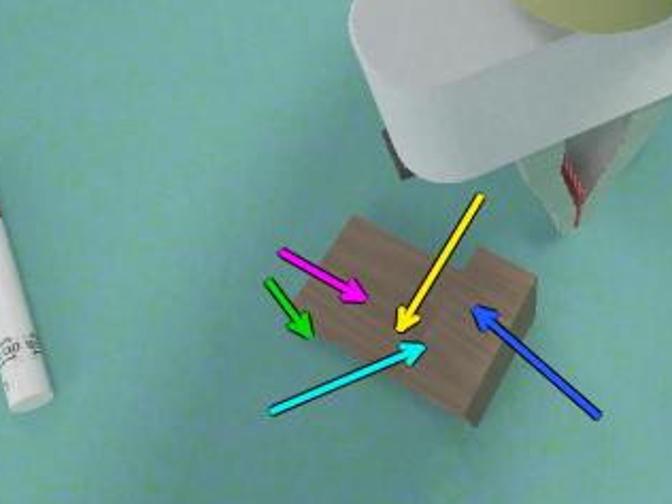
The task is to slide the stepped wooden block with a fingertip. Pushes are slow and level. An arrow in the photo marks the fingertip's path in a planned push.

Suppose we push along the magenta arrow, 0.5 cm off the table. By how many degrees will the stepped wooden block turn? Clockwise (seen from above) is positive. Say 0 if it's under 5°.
0
